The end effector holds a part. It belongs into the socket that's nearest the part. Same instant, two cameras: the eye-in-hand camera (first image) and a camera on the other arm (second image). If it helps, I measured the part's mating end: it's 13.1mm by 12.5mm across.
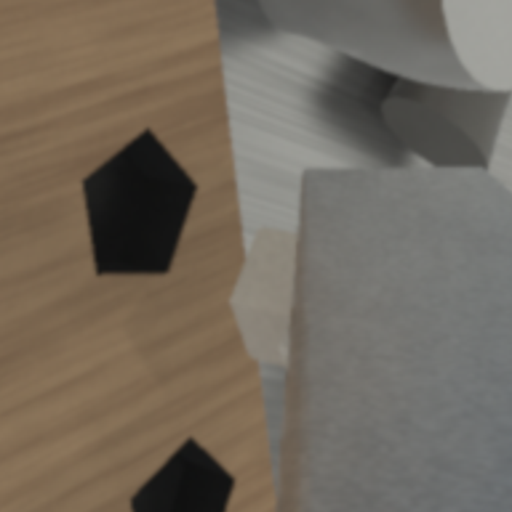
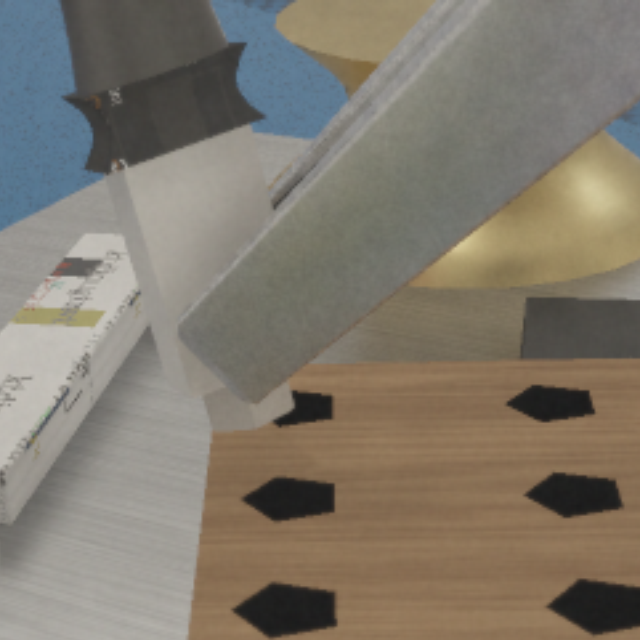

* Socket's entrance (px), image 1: (139, 208)
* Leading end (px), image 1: (262, 287)
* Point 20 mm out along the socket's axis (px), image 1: (291, 236)
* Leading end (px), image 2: (253, 417)
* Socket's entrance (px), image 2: (292, 498)
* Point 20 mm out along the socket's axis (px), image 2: (289, 376)
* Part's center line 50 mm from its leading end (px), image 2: (159, 90)
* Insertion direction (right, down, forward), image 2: [0.04, 0.83, 0.56]
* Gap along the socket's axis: 0.010 m
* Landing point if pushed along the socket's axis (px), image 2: (255, 473)
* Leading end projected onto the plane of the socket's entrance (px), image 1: (194, 272)
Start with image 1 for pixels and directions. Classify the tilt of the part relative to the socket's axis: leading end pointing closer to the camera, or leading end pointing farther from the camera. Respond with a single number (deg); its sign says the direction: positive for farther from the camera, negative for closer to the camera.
-16
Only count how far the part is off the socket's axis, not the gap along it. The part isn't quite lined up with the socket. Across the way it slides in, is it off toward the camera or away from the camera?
away
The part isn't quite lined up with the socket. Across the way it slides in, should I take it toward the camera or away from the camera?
toward
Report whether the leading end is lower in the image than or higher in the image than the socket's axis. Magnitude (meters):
Lower, 0.005 m
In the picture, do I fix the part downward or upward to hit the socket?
Fix it upward in the picture.
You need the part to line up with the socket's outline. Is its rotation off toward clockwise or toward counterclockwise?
It's off toward counterclockwise.
